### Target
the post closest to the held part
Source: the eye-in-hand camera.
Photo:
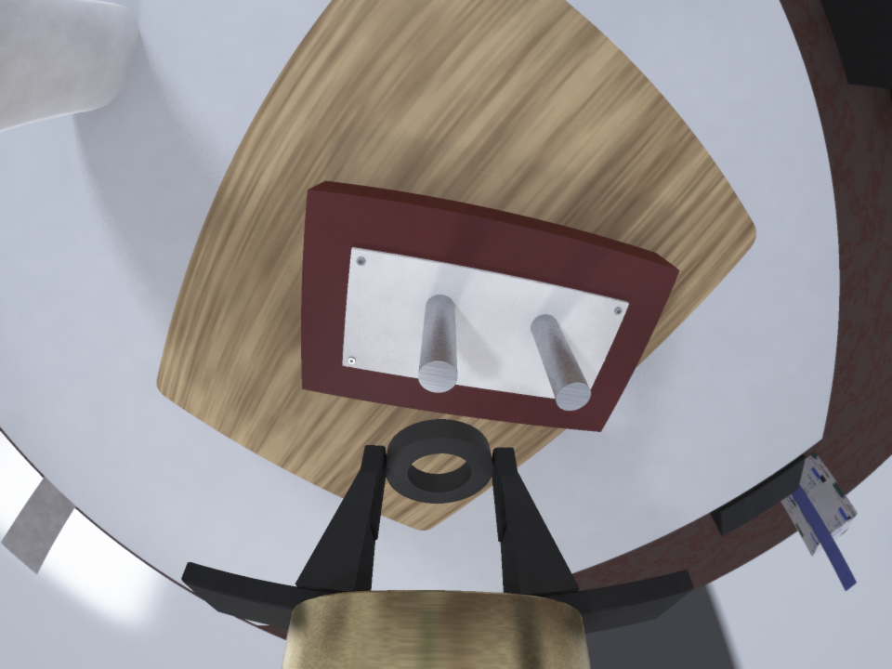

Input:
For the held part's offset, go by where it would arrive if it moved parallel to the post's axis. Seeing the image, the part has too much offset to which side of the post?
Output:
The right
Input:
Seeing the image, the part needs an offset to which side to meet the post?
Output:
The left
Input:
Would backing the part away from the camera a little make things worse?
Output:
Yes
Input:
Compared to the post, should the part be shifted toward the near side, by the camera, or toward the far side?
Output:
Toward the near side, 6.8 mm.
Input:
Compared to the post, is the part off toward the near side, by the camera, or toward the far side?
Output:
Toward the far side, 6.8 mm.
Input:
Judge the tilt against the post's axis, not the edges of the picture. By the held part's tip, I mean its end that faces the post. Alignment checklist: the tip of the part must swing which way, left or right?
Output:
right
